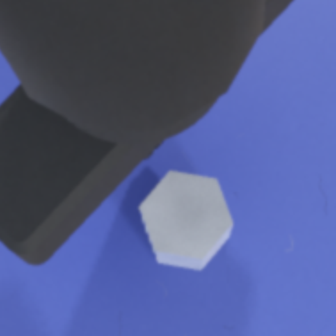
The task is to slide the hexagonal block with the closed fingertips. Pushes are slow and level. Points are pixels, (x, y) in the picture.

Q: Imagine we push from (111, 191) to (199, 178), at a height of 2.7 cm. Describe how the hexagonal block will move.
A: It slides, and turns clockwise by about 30° (seen from above).
